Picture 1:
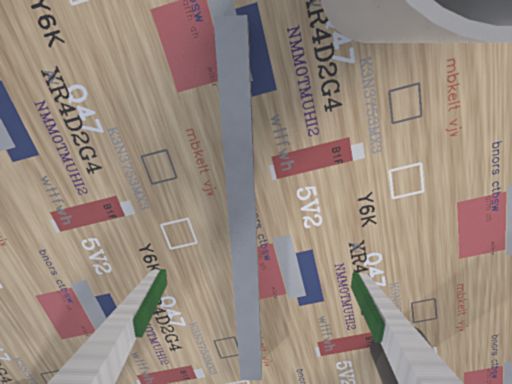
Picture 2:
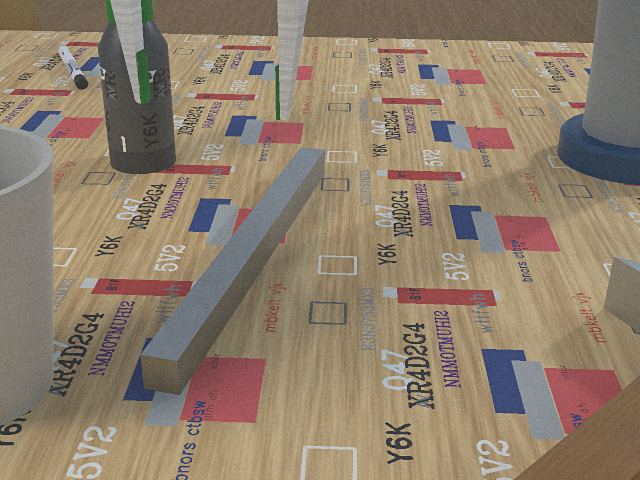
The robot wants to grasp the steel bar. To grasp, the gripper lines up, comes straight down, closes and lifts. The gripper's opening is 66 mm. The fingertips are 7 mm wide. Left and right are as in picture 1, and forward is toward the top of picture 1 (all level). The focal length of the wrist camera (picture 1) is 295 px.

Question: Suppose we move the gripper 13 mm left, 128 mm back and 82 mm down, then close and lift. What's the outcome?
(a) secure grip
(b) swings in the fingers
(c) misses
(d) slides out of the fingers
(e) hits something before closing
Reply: b

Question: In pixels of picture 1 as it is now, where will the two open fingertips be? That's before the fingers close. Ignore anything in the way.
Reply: [199, 353] and [285, 355]
